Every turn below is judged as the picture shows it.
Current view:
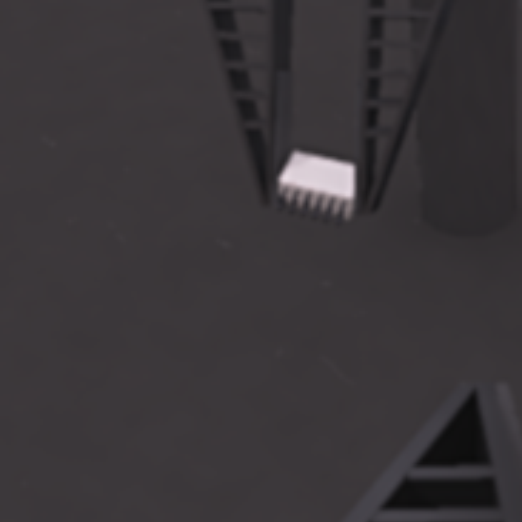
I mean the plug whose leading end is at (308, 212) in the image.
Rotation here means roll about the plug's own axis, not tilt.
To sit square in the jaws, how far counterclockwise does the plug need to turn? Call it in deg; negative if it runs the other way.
10.2
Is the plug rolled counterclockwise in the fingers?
No
